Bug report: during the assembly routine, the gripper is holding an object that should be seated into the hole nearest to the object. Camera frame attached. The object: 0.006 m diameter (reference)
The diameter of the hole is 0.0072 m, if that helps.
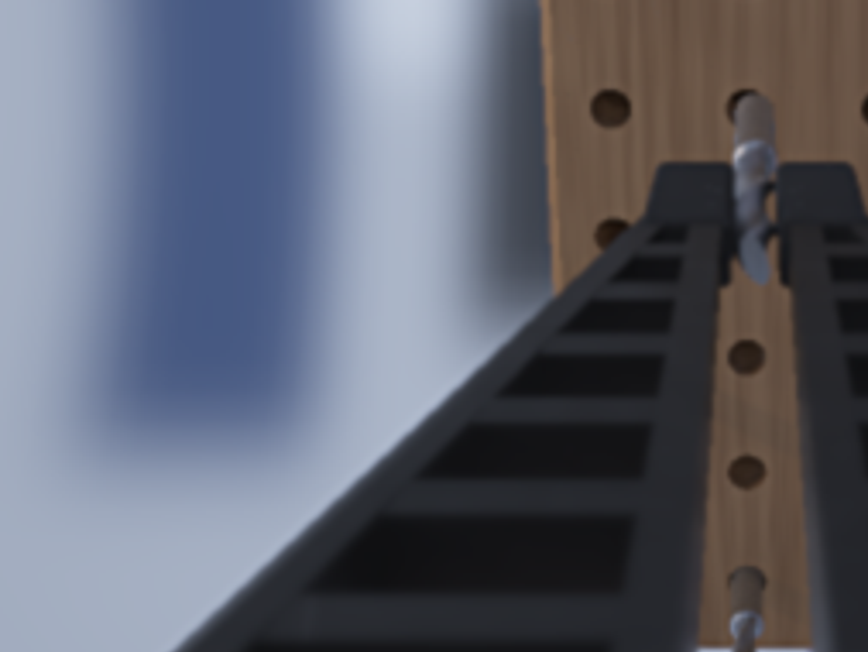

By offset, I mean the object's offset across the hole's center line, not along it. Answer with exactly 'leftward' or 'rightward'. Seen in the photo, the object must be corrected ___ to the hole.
leftward
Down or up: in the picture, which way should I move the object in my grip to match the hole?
down
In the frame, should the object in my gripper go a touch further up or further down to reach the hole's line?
down
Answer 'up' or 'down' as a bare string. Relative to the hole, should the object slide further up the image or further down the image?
down
